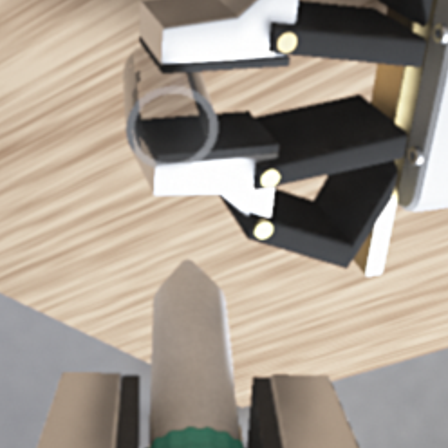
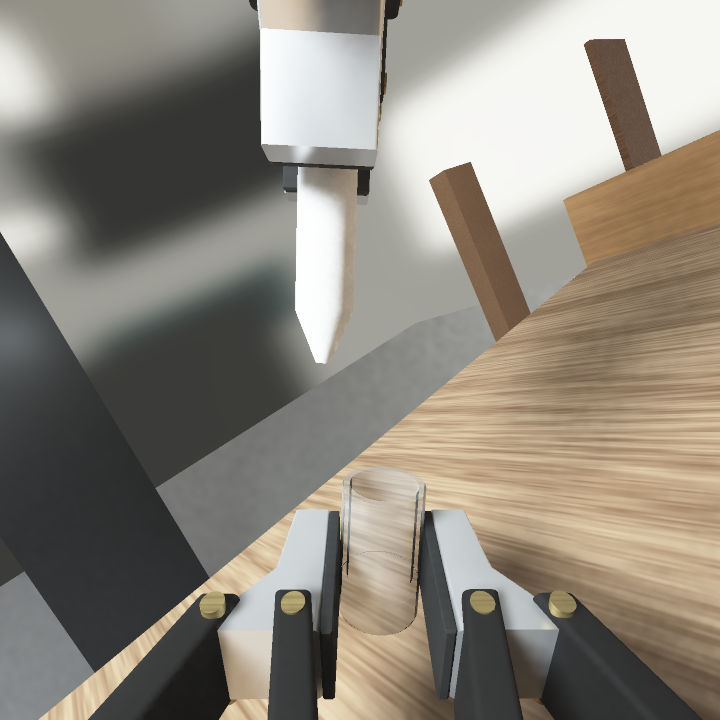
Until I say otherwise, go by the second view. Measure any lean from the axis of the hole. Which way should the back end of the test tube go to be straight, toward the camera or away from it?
Toward the camera, by 5°.
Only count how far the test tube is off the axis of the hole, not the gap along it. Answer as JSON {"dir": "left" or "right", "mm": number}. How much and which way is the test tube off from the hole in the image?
{"dir": "left", "mm": 15.5}
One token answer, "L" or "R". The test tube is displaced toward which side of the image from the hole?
L
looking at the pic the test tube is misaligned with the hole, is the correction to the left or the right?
to the right
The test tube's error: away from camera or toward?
Toward the camera.
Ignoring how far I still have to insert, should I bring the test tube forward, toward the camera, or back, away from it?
I should bring it back.
